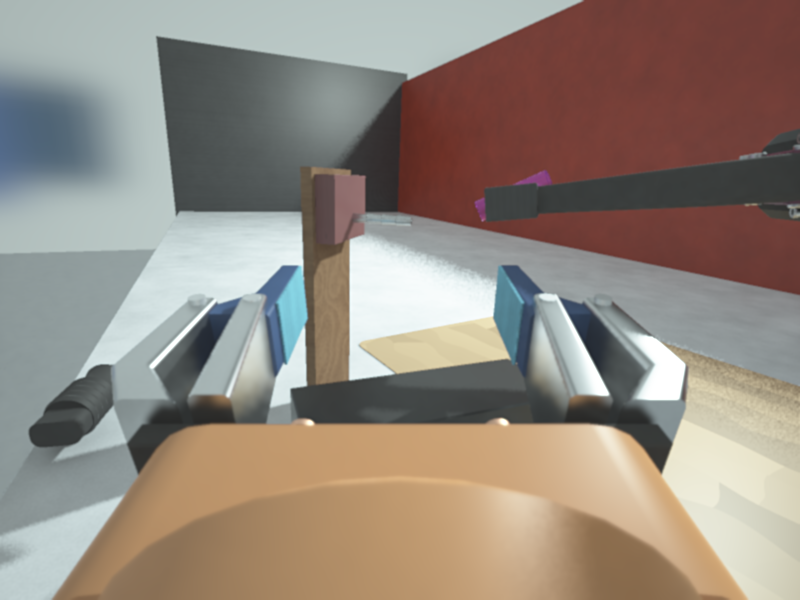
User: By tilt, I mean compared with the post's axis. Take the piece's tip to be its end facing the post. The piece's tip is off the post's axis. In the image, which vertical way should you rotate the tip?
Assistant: Up
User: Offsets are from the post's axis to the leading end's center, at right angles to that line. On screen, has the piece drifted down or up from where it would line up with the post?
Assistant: Up
